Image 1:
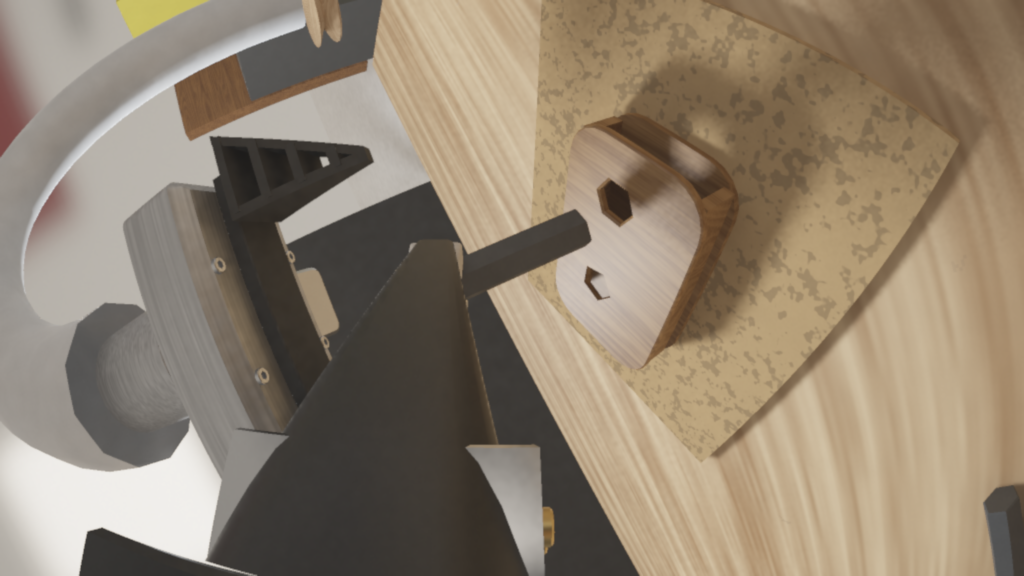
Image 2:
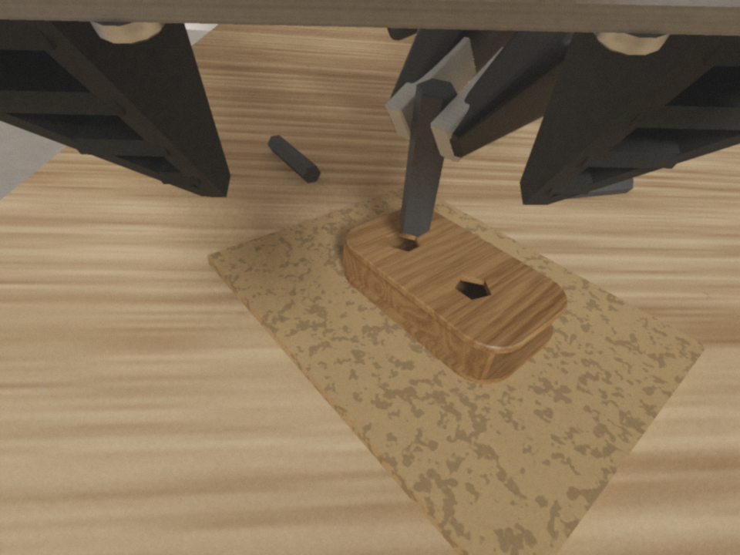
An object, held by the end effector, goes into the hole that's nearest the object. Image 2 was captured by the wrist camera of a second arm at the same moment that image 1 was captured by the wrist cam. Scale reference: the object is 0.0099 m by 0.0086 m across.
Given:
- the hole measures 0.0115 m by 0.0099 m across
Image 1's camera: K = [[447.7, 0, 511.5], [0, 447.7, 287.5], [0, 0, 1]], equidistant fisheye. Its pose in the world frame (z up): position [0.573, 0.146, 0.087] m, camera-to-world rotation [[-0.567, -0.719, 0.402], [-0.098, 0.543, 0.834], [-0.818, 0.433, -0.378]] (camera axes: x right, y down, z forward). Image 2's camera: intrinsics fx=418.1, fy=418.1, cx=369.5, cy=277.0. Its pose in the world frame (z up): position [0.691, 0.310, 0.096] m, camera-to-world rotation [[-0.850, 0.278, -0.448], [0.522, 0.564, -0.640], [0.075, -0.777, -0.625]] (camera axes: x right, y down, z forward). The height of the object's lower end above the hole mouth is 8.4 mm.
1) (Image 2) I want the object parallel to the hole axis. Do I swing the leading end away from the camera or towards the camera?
Towards
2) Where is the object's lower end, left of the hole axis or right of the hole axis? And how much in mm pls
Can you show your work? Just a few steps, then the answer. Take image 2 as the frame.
Leading end at [414, 227], hole at [403, 240]
Gap along the axis ≈ 8.4 mm
Pushed straight in, it lands at [410, 248]
Its miss has a component of 8.2 px right
Scale that way ≈ 3.01 px/mm
Offset = 8.2 / 3.01 = 2.7 mm
Answer: Right, 2.7 mm
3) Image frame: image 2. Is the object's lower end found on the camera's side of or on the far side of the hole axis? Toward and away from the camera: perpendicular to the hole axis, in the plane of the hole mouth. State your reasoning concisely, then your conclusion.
Image 2: leading end at [414, 227], hole at [403, 240]
Image 1: leading end at [581, 227], hole at [614, 202]
Let g be the gap along the axis, d the offset away from image 2's camera, and s the offset to the right in image 2
s ≈ 2.7 mm
In image 2 it looks 4.7 mm out along the axis: 0.84 g + 0.55 d - 0.01 s = 4.7
In image 1 it looks 9.5 mm out along the axis: 0.78 g - 0.62 d + 0.11 s = 9.5
Solving: g = 8.4 mm, d = -4.3 mm
Answer: Camera's side
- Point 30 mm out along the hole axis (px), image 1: [510, 252]
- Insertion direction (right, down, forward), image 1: [0.82, -0.43, 0.38]
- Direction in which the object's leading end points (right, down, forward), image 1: [0.90, -0.41, 0.17]
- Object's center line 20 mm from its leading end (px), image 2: [422, 175]
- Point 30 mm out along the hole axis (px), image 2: [416, 155]
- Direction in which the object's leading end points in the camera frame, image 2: [-0.03, 0.62, 0.78]
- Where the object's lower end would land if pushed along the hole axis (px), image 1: [607, 214]
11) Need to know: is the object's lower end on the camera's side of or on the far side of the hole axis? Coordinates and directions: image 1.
Far side
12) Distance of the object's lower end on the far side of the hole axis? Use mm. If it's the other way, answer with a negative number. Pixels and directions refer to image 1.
4.7
